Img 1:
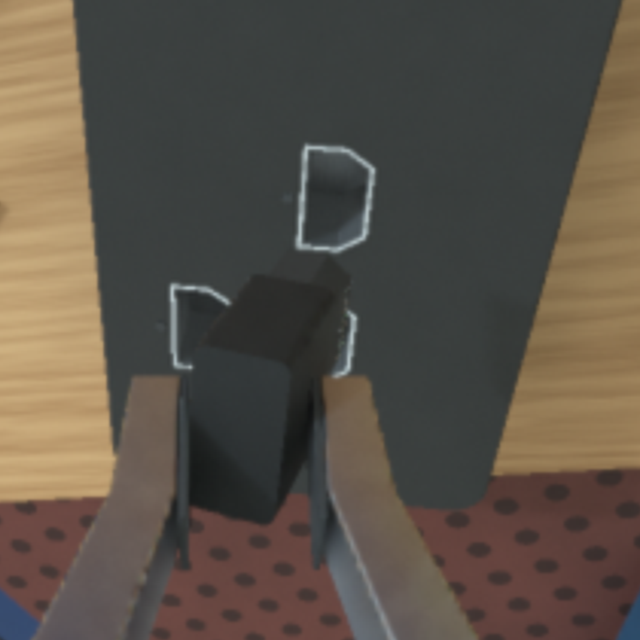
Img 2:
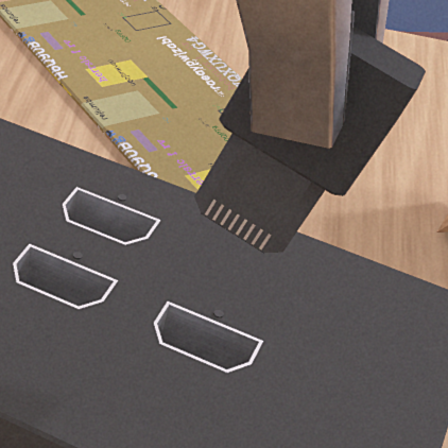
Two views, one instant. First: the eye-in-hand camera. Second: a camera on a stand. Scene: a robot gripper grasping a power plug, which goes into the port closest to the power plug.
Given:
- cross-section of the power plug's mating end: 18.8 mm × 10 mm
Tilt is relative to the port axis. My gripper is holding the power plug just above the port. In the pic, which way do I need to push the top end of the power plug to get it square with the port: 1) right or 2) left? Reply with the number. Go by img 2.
2
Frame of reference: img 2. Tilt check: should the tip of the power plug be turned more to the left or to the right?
right
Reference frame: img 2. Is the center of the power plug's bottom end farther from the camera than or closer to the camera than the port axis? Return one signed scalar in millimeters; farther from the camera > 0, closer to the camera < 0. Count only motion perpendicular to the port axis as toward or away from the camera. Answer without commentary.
1.0
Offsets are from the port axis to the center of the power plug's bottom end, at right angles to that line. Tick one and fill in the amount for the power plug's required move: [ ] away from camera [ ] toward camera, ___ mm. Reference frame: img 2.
Toward camera, 1.0 mm
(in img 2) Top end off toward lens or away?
away
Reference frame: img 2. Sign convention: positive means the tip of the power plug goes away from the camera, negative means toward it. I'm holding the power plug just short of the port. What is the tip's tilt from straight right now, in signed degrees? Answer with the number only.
-9
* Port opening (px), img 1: [335, 201]
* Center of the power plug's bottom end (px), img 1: [315, 309]
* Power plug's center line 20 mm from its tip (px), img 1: [278, 368]
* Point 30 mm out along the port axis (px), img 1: [321, 312]
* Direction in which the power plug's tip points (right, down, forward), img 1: [0.33, -0.50, 0.80]
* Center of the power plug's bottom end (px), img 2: [239, 222]
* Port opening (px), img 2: [204, 339]
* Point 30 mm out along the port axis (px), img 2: [236, 224]
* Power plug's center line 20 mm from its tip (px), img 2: [294, 135]
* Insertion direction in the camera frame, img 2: [-0.10, 0.74, 0.67]
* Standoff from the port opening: 29.8 mm
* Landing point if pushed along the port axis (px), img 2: [207, 336]
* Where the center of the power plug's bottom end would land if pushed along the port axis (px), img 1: [329, 199]
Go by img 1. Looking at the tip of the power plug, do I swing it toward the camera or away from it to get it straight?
Toward
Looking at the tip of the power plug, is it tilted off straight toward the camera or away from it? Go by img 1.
Away
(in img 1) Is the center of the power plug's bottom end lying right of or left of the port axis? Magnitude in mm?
1.0 mm left
